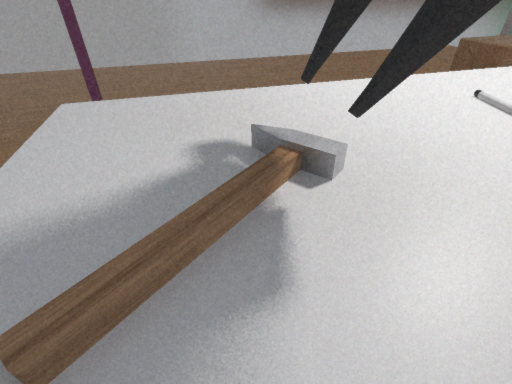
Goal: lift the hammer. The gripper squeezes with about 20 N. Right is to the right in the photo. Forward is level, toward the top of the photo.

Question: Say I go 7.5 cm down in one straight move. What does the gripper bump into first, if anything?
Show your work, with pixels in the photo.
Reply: Path of the gripper's tip: [324, 95] to [315, 171]
Height above the table: 6.0 cm to -1.5 cm
After 5.8 cm, a finger hits the table at [343, 183].
Answer: The table
